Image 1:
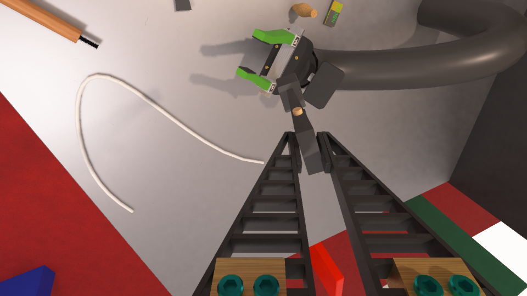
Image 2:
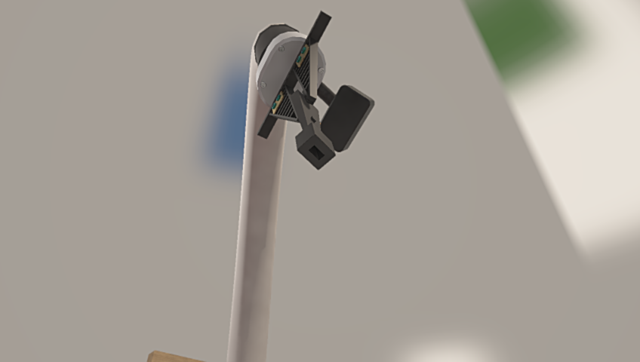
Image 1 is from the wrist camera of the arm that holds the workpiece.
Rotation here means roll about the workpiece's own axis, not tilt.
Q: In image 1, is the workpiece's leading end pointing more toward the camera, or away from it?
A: Away
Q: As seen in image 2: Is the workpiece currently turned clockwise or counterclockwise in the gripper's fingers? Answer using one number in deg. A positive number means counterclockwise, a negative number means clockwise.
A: -18
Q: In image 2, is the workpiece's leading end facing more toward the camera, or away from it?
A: Toward
